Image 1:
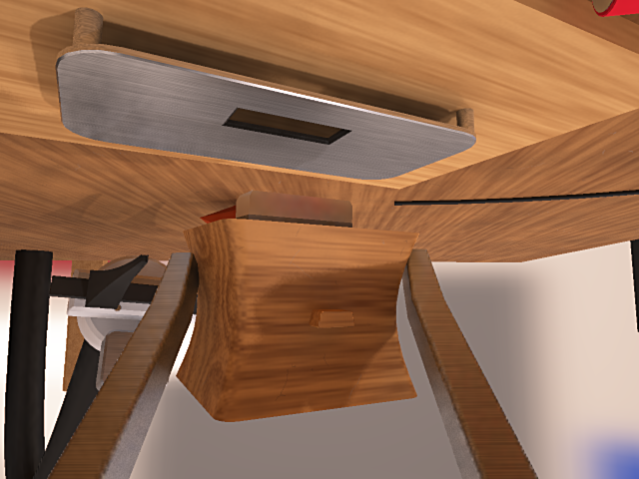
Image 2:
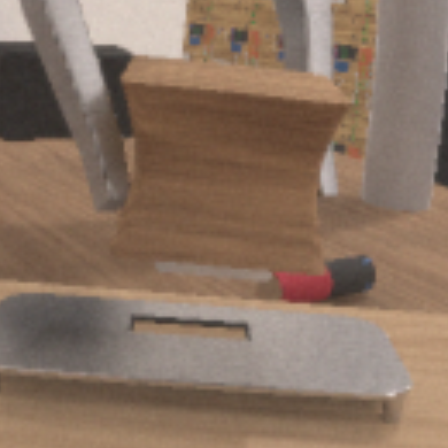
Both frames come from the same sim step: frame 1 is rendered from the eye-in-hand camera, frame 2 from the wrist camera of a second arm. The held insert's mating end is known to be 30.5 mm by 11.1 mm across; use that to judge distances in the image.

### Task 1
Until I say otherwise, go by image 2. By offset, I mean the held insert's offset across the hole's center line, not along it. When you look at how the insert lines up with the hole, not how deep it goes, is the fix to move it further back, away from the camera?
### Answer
Yes

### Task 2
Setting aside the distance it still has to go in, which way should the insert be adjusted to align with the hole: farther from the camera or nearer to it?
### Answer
Farther

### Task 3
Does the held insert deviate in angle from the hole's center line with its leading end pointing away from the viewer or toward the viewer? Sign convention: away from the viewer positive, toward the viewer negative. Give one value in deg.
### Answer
+4

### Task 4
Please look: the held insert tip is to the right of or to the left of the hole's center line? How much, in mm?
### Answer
4.5 mm right

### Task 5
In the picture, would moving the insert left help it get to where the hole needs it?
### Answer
Yes

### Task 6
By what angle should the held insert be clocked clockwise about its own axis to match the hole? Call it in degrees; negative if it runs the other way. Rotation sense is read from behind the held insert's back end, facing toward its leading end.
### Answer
-1

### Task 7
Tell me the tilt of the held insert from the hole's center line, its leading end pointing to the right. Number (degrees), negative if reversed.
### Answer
-1

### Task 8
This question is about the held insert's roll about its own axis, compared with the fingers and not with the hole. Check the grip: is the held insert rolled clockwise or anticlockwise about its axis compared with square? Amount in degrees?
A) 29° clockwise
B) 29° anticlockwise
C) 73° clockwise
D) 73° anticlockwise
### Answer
A

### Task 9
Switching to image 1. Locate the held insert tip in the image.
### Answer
x=295, y=198

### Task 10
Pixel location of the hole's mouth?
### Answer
x=288, y=128

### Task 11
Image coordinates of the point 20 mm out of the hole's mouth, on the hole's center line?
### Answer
x=286, y=200

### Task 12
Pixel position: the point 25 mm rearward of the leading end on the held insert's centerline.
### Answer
x=292, y=288

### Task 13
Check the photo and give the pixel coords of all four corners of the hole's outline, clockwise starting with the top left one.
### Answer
x=239, y=109, x=347, y=131, x=327, y=143, x=226, y=124

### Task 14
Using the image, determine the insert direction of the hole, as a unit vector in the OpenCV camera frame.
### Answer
[0.01, -0.99, 0.13]

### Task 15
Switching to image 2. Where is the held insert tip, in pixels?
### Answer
x=212, y=269

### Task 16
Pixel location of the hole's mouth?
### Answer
x=190, y=327

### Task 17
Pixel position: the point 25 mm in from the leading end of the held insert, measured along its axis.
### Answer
x=222, y=177

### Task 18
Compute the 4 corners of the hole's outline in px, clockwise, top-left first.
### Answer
x=135, y=315, x=245, y=324, x=247, y=338, x=132, y=330

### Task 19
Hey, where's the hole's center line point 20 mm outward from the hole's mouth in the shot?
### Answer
x=196, y=256

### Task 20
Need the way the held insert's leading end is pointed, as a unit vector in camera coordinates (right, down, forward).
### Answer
[-0.11, 0.93, 0.36]

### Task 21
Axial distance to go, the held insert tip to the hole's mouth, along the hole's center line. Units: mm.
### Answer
18.2 mm

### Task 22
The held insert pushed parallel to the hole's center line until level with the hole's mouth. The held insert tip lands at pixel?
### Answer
x=206, y=333

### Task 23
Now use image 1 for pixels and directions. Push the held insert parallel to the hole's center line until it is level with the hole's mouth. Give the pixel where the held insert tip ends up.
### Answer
x=296, y=135

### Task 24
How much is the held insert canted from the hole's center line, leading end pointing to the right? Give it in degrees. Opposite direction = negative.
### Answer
+1

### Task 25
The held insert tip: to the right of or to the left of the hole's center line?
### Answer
Right

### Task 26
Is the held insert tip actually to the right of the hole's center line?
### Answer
Yes

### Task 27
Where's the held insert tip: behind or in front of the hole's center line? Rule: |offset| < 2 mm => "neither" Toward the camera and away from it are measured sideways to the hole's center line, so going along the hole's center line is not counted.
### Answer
Behind

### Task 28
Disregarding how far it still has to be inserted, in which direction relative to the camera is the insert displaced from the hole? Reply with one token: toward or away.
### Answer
away
